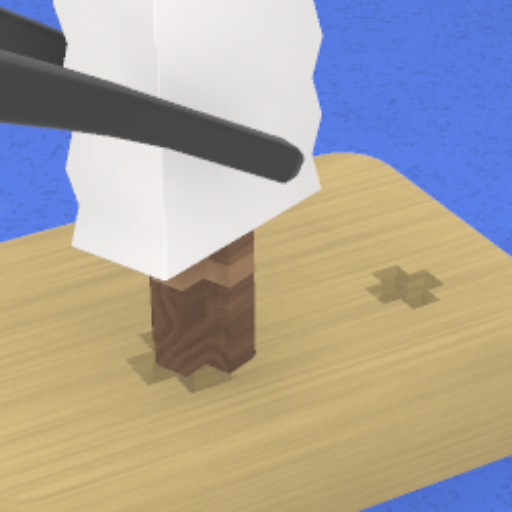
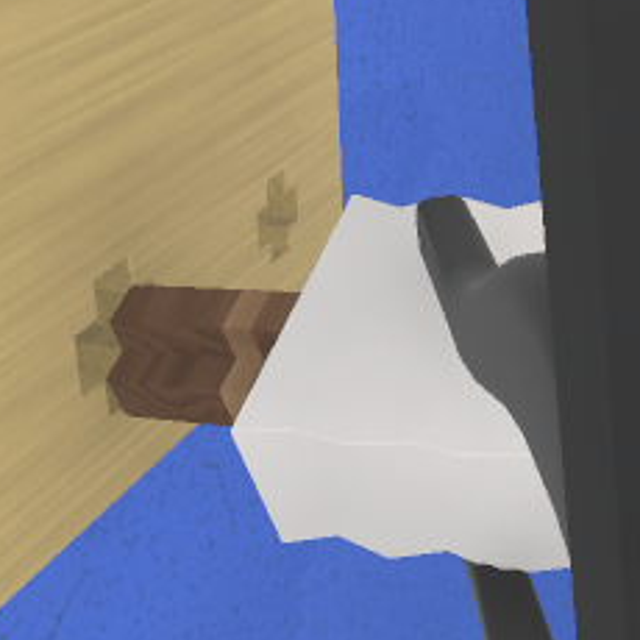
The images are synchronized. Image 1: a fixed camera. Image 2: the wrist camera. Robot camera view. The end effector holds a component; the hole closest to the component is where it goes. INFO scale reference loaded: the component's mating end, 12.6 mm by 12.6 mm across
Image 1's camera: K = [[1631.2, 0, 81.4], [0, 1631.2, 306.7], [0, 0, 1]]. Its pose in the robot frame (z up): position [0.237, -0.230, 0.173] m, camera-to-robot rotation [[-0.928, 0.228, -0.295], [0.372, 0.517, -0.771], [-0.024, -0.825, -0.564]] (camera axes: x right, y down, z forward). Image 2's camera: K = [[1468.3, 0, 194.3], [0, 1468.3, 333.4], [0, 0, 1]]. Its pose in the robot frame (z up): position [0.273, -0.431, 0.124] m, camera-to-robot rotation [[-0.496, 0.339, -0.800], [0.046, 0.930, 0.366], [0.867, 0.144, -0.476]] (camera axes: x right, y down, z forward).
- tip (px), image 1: (203, 351)
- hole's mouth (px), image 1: (186, 354)
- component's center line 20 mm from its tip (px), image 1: (198, 207)
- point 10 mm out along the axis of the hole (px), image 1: (187, 289)
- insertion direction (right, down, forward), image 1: [0.02, 0.83, 0.56]
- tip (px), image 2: (142, 349)
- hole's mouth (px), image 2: (120, 337)
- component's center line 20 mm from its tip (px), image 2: (331, 363)
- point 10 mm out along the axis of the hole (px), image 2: (213, 352)
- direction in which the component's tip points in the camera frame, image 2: [-0.86, -0.06, 0.51]
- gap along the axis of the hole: 1.3 mm
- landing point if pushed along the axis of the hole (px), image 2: (130, 347)
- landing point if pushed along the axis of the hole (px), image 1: (203, 359)
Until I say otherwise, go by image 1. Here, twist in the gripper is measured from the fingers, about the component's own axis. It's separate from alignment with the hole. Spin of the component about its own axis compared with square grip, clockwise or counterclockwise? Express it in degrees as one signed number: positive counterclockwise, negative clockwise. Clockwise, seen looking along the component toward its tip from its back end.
21
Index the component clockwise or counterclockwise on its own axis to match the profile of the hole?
clockwise
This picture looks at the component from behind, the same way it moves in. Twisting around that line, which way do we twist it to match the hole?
Clockwise.
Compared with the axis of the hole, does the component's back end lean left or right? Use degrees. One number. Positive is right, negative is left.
-3
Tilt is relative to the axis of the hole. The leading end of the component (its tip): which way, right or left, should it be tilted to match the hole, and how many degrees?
Left, 3°
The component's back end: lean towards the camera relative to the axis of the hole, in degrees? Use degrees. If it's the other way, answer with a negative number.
-5
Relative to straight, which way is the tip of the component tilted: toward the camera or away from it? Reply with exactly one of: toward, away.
toward
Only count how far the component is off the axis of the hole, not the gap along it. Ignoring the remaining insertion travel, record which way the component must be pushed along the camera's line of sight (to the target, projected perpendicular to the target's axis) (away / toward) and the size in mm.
Away, 0.8 mm
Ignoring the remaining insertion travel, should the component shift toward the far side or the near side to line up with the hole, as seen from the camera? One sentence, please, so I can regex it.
It should shift toward the far side.
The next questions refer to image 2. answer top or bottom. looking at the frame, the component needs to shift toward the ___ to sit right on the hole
top
